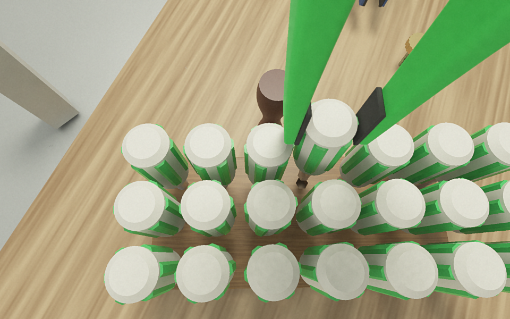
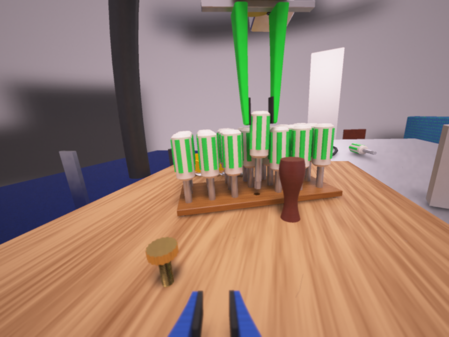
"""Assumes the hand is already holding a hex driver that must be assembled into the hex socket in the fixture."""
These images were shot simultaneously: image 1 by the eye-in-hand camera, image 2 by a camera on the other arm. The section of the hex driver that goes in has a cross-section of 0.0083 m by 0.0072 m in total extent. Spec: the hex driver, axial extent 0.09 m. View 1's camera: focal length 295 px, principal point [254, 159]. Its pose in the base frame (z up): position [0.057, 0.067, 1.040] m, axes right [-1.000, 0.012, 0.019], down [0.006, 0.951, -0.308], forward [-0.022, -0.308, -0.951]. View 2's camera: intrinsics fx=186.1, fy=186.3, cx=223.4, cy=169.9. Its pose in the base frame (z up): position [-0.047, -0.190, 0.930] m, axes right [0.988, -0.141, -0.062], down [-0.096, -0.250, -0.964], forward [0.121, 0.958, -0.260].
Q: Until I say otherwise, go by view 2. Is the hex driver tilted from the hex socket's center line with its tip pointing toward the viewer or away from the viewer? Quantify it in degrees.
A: Toward, 1 deg

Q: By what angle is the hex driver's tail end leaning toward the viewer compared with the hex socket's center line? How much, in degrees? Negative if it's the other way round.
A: -1

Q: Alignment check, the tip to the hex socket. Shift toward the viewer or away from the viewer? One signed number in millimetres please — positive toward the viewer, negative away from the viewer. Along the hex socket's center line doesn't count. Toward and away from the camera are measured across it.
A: -3

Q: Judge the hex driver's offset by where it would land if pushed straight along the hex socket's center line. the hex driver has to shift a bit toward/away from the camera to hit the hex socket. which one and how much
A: away, 3 mm

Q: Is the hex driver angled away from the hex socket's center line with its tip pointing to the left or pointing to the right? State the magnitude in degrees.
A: Left, 3 deg

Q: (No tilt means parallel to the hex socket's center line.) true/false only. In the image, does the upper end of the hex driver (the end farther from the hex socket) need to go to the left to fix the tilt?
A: true
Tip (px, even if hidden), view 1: [303, 175]
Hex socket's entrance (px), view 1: [301, 183]
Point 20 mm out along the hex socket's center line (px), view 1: [307, 175]
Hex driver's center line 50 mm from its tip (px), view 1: [315, 151]
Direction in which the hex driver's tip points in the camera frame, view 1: [0.03, 0.30, 0.95]
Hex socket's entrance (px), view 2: [256, 194]
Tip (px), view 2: [257, 188]
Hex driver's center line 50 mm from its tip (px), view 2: [259, 147]
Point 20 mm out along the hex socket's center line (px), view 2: [256, 178]
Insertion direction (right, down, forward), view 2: [0.06, 0.96, 0.26]
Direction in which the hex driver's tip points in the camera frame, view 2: [0.01, 0.97, 0.24]
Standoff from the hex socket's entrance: 9 mm
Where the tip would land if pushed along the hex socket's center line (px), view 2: [257, 194]
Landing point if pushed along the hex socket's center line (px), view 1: [301, 178]
